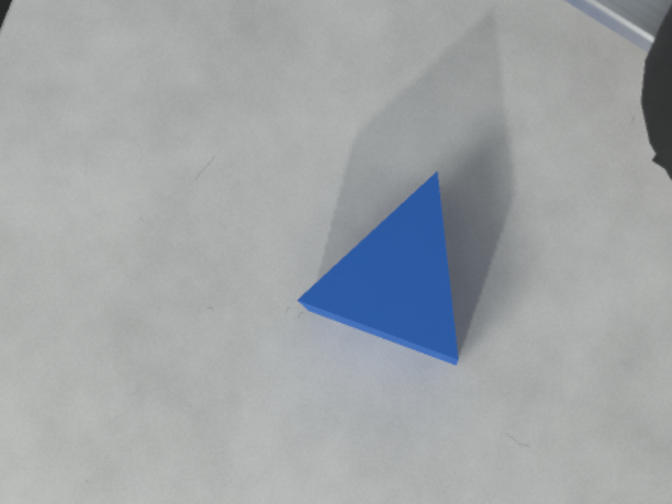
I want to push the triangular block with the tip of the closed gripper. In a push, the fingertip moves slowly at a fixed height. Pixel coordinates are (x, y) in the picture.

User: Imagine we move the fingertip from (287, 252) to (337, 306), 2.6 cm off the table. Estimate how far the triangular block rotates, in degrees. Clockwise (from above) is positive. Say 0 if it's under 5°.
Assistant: -25
